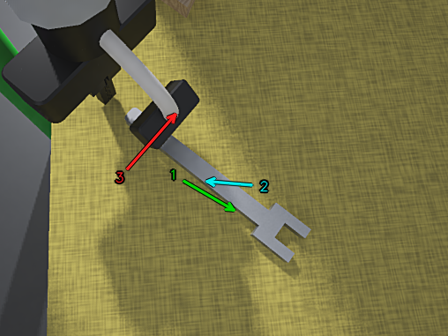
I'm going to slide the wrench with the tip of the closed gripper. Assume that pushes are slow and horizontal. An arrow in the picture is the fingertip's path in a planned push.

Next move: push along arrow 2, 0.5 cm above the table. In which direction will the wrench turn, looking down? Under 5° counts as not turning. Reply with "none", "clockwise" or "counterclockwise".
none
